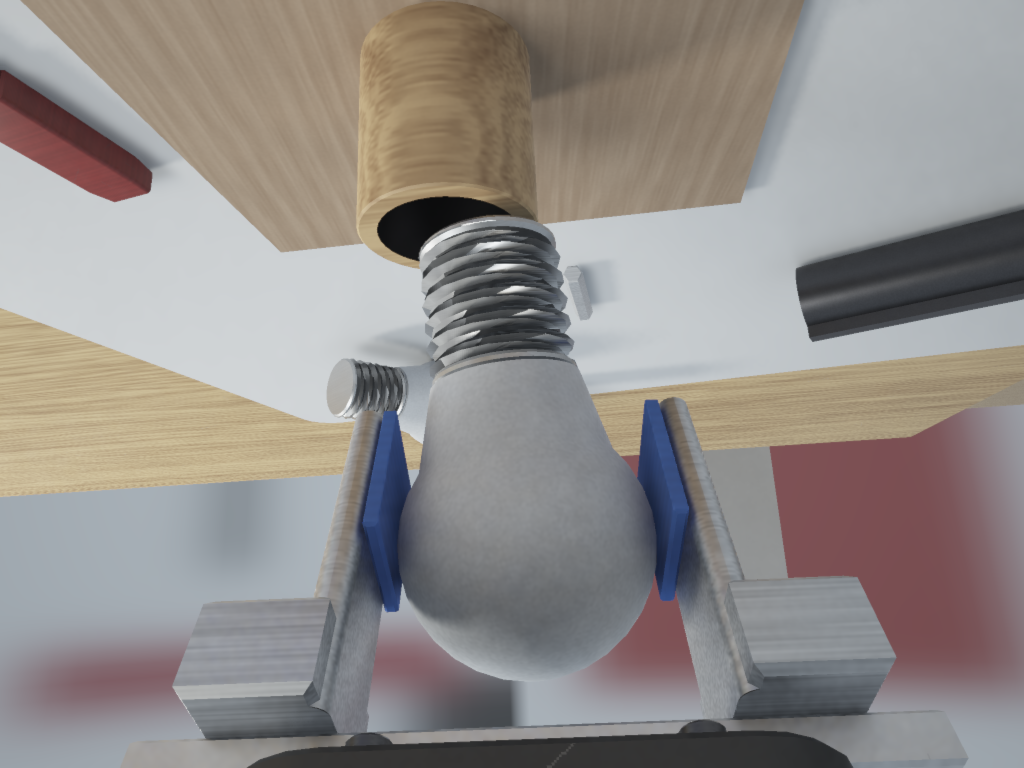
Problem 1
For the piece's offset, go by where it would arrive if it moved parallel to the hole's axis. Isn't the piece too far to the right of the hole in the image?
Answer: Yes
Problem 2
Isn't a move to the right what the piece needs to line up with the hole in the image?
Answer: No
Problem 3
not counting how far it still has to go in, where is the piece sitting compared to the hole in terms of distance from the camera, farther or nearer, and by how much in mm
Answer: nearer, 2.3 mm
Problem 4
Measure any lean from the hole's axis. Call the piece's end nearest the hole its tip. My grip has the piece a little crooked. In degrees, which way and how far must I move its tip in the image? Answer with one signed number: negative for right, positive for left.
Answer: -5°
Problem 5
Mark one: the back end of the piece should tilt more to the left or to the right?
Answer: left
